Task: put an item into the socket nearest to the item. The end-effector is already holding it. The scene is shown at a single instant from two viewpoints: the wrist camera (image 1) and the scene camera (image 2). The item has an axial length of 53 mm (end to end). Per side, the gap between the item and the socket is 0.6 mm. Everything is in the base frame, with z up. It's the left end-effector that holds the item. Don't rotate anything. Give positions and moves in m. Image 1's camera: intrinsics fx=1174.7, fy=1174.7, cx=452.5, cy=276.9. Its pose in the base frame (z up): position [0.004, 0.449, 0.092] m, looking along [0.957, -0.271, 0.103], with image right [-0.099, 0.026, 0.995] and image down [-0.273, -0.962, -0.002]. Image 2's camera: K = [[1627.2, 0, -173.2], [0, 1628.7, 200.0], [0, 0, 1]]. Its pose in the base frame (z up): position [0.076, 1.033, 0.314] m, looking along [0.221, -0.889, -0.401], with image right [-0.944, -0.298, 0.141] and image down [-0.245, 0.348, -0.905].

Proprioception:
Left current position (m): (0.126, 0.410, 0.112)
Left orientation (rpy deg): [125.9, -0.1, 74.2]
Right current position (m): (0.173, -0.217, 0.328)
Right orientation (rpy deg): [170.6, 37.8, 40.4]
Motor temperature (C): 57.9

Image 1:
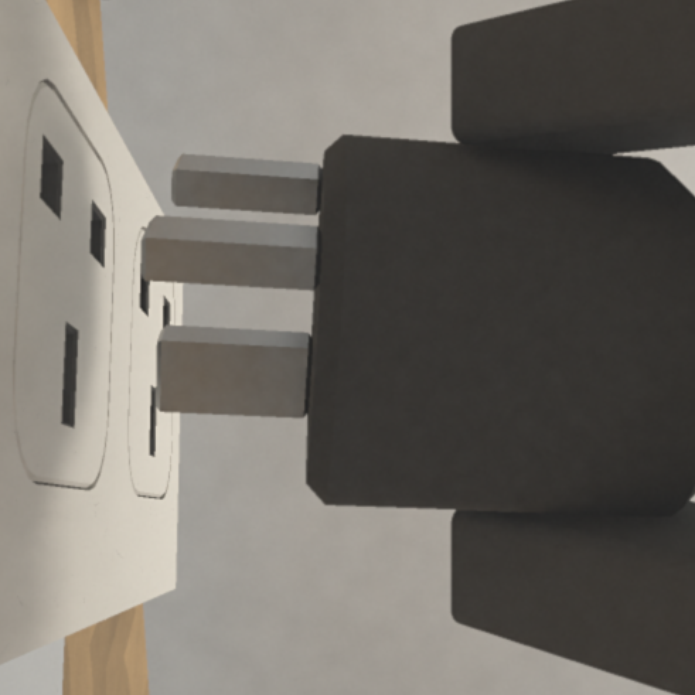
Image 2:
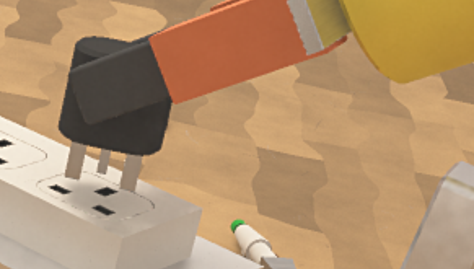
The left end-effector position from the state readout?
(0.126, 0.410, 0.112)
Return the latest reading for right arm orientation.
[170.6, 37.8, 40.4]
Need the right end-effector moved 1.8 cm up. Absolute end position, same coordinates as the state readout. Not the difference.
(0.173, -0.217, 0.346)
